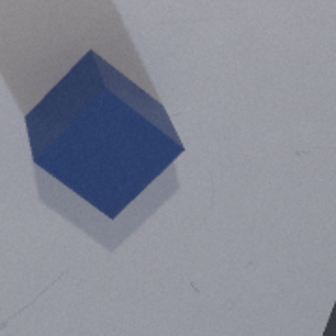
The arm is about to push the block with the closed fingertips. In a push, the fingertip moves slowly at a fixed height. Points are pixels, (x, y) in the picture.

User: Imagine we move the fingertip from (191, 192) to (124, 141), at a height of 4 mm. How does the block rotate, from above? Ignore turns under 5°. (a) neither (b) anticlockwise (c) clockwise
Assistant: a
